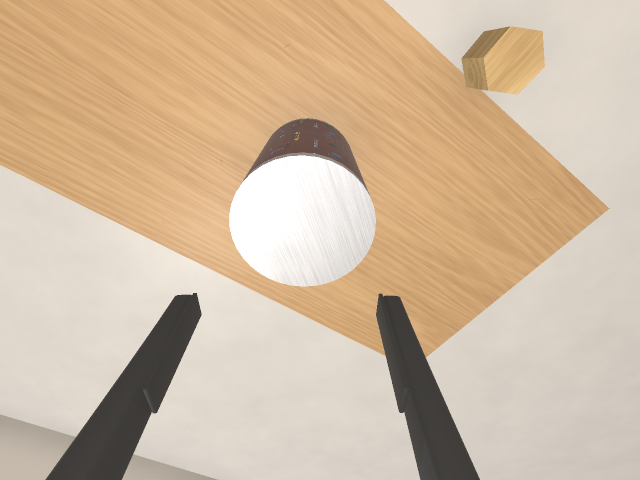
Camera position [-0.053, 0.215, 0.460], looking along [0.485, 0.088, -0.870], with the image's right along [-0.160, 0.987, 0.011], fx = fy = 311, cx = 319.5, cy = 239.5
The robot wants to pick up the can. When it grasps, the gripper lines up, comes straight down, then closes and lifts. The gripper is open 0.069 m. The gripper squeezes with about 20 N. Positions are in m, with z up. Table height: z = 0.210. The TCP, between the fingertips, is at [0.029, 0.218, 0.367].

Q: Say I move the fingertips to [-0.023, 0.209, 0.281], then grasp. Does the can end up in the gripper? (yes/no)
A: no

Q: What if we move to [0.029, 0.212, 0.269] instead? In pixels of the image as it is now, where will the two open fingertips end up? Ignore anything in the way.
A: [238, 203] and [343, 203]

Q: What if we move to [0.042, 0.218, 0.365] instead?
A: [202, 323] and [368, 323]

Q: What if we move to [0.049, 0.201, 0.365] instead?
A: [163, 331] and [327, 332]
